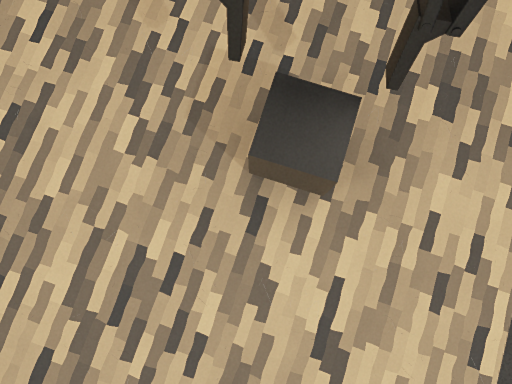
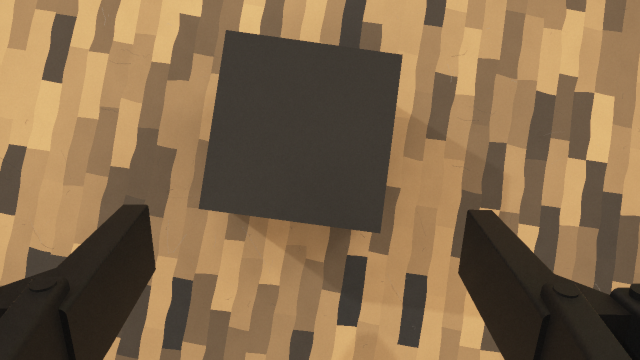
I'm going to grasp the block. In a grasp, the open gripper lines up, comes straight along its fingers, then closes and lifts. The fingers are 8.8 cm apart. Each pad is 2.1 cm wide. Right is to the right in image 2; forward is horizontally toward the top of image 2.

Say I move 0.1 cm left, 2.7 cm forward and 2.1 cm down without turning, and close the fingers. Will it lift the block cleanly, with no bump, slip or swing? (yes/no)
yes

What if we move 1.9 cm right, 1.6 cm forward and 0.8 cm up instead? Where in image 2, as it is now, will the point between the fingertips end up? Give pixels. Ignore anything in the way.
(378, 183)

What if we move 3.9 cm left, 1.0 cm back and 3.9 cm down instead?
(201, 262)

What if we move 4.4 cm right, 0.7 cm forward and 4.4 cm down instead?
(424, 214)

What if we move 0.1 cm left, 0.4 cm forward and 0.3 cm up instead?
(303, 227)
